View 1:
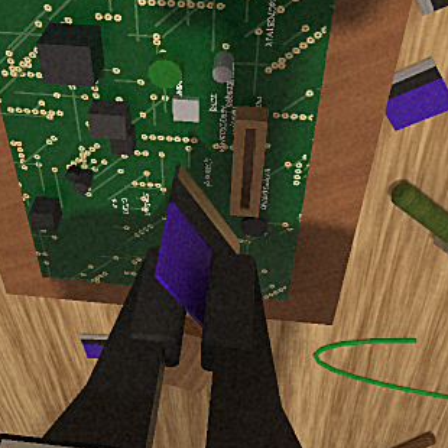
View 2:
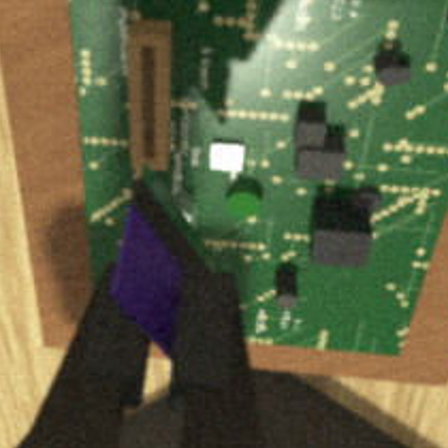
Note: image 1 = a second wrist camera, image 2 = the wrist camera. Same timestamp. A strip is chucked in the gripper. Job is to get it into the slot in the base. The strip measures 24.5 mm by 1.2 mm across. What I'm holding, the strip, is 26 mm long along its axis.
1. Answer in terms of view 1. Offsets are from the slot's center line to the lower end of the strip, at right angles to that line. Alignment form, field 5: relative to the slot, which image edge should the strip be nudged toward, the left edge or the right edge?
Right edge
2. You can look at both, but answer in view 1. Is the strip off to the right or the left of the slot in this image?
The left
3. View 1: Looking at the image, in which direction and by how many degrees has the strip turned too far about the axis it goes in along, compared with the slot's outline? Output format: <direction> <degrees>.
counterclockwise 30
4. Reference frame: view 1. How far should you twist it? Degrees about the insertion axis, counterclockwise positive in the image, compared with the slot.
-30
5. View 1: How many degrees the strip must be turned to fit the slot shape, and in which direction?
30° clockwise
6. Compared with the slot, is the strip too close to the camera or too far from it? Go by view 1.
Too close
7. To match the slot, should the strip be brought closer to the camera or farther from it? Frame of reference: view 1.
Farther
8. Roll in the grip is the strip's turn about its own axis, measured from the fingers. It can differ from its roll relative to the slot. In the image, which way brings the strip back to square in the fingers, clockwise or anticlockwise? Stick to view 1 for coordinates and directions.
clockwise
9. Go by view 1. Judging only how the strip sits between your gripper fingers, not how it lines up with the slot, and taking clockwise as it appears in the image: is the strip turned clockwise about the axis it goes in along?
No
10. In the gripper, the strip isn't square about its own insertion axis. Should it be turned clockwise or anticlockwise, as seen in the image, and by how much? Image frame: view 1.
clockwise, 30°
